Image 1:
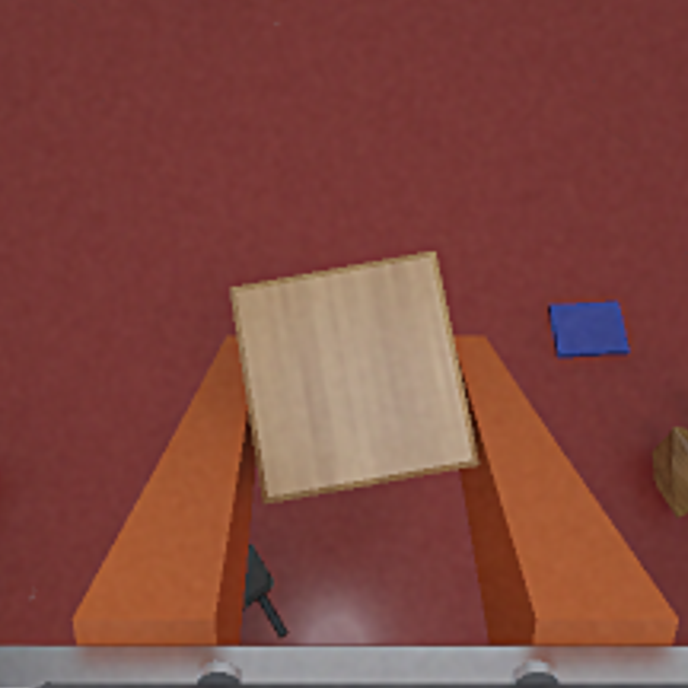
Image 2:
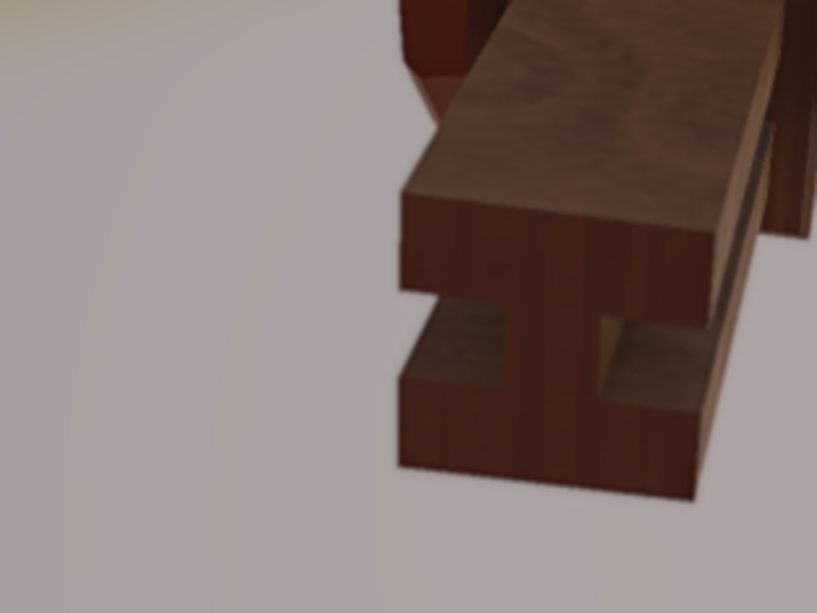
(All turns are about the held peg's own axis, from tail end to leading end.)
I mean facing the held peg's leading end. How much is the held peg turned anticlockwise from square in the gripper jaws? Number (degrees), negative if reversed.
-10.1
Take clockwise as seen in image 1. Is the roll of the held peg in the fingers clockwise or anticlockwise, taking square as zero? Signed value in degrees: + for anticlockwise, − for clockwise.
+10.1
